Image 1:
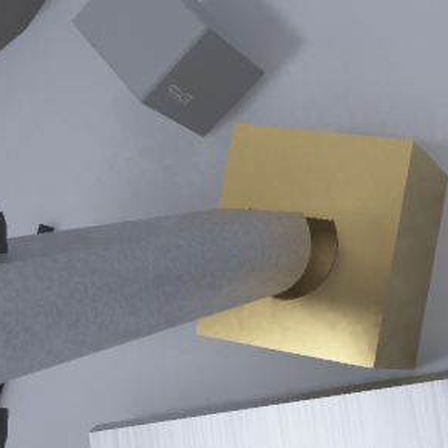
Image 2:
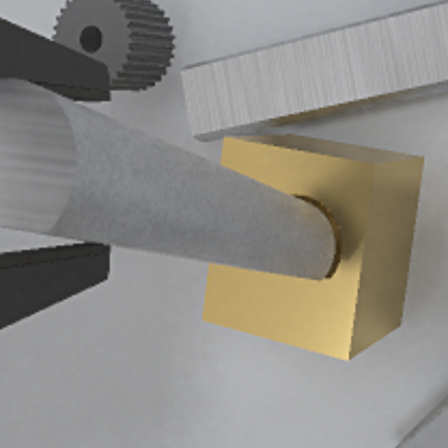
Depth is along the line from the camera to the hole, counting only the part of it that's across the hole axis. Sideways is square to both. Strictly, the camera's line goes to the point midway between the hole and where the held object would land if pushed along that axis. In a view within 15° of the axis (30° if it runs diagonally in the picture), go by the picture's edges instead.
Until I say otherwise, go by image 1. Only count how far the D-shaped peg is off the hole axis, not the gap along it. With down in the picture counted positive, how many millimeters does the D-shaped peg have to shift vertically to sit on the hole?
-1.0 mm
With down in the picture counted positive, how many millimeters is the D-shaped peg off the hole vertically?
1.0 mm
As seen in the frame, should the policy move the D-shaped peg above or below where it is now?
Above
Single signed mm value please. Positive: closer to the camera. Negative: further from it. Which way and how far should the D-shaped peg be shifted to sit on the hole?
1.7
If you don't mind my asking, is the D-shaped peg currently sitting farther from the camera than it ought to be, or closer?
farther
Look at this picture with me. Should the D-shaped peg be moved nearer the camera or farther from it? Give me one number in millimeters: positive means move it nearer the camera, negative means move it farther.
+1.7 mm
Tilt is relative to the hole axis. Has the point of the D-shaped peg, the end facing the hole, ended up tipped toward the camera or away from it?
Toward the camera
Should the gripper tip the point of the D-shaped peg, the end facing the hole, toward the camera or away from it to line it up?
Away from it
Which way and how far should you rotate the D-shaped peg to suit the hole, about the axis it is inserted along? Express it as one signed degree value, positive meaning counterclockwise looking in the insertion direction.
-4°
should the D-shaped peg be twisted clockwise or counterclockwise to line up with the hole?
clockwise
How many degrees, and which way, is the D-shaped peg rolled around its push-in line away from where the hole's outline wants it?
4° counterclockwise.
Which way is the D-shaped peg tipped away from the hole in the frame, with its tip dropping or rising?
rising
